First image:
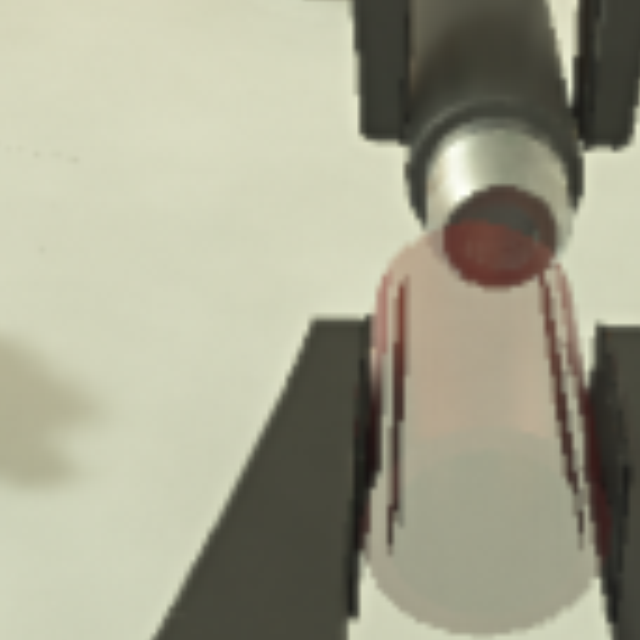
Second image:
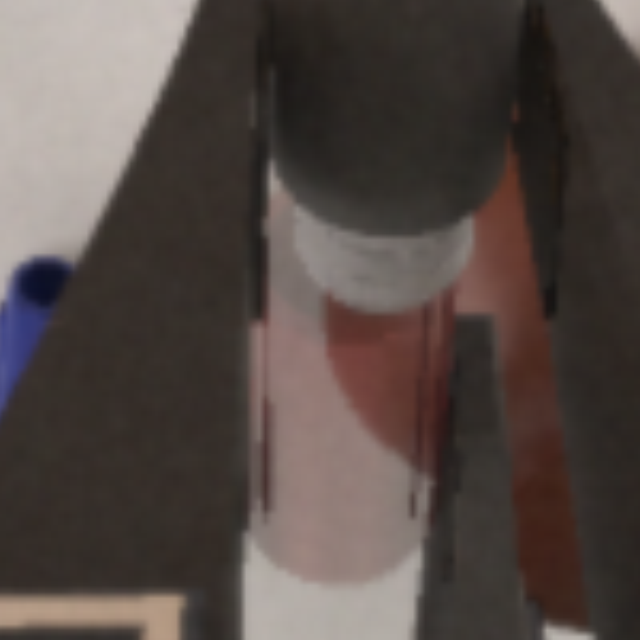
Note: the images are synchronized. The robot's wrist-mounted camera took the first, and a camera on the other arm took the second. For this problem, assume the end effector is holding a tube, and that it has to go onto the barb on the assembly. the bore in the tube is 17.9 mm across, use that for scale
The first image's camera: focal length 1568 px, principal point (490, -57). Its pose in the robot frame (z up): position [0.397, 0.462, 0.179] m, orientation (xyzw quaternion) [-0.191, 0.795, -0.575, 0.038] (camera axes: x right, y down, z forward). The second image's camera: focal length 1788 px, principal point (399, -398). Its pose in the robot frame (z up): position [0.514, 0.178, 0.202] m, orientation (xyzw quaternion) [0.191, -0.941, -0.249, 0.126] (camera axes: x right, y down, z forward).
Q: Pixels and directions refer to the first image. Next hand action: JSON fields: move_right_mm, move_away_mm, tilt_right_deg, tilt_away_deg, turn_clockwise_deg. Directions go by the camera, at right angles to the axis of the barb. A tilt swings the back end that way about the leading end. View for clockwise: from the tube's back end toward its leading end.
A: {"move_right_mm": 3.7, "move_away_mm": -5.6, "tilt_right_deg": 0, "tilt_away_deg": 0, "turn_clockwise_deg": 0}

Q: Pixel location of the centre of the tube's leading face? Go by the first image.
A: (474, 310)

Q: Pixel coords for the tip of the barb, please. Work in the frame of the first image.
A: (501, 237)

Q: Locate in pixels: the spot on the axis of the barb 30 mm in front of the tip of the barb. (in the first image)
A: (515, 384)

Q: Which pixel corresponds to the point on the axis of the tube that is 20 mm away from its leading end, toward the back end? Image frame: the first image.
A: (479, 413)

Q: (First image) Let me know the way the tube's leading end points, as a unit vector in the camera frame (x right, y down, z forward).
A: [-0.04, -0.30, 0.95]

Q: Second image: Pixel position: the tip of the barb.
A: (382, 257)

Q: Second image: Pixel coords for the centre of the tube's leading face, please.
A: (349, 252)

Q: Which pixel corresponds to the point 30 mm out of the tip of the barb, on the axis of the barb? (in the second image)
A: (371, 453)

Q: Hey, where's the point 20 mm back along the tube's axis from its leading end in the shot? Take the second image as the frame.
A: (343, 381)

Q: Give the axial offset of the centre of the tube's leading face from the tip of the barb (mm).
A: 6.2

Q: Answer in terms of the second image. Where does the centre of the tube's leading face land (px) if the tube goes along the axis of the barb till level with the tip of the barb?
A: (350, 210)

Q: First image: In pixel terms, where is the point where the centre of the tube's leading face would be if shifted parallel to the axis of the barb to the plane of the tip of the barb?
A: (472, 282)

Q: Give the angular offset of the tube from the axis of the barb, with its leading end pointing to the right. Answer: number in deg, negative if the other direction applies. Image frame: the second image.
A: 0

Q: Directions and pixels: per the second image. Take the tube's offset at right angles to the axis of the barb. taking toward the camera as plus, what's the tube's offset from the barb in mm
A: -5.8 mm

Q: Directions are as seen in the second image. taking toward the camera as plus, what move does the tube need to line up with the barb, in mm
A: +5.8 mm
